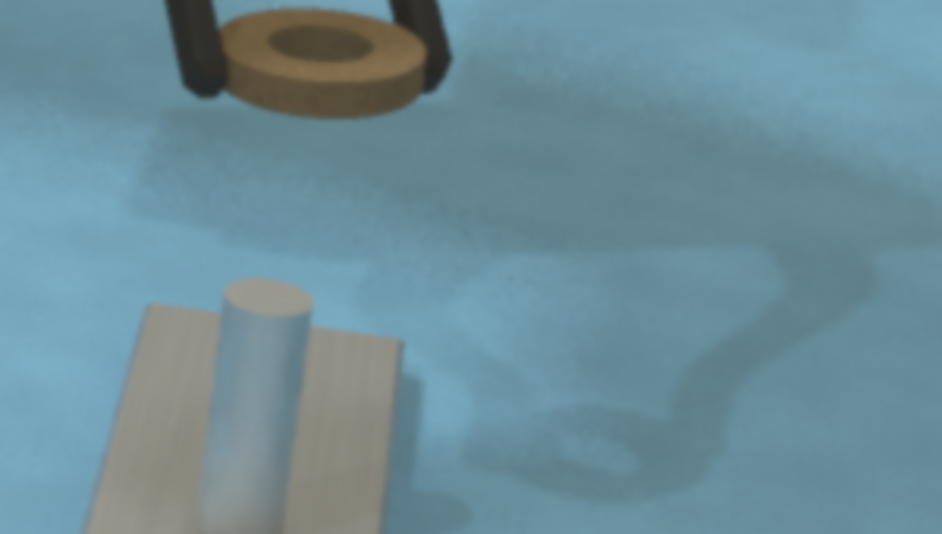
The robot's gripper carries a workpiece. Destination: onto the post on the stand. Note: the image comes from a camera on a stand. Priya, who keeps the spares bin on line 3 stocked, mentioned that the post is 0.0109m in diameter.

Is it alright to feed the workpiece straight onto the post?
No. Tilt the workpiece's top 2.8° to the right, pivoting on its leading end. Shift the workpiece 2.5 mm to the left and 5.3 mm toward the viewer. Then slide it straight on.
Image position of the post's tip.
[268, 297]
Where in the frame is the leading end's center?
[317, 81]
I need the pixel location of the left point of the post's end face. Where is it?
[223, 291]
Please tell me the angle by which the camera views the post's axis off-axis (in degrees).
66.4°
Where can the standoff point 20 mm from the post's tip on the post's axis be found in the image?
[288, 142]
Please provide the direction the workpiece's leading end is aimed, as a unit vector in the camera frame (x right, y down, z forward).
[-0.06, 0.95, 0.31]
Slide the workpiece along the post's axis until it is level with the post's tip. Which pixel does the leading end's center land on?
[291, 282]
